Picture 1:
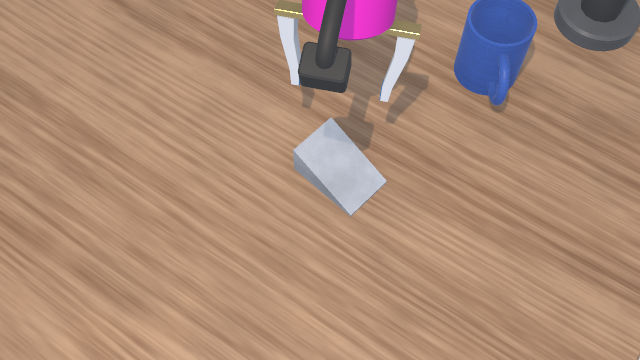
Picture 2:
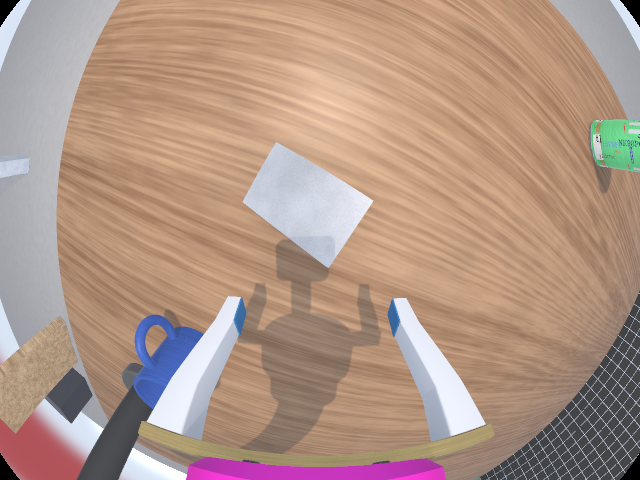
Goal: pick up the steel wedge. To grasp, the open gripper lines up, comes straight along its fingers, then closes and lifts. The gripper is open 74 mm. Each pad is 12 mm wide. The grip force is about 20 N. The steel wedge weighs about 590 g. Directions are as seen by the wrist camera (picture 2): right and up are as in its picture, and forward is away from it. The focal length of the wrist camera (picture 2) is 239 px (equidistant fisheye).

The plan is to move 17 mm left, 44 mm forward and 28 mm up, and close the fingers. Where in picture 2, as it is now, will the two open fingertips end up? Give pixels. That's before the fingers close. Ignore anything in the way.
(240, 248) and (348, 249)

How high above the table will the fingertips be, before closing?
27 mm

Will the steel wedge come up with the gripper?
No.

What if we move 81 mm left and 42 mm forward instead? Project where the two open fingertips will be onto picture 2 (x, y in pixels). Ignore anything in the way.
(165, 283) and (253, 289)

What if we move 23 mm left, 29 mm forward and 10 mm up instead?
(224, 276) and (340, 279)

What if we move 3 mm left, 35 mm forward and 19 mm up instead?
(256, 262) and (371, 264)

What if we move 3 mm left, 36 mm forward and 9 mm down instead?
(257, 303) and (369, 305)
